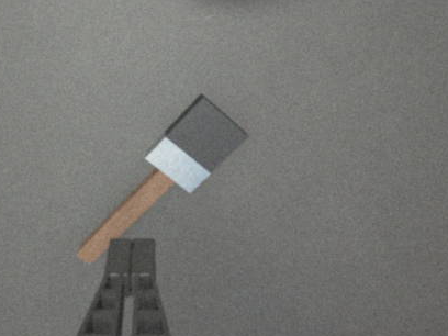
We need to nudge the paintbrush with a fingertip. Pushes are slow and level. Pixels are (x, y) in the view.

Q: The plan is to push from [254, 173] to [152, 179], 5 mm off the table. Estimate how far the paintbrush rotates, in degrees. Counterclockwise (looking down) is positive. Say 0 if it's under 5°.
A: 0
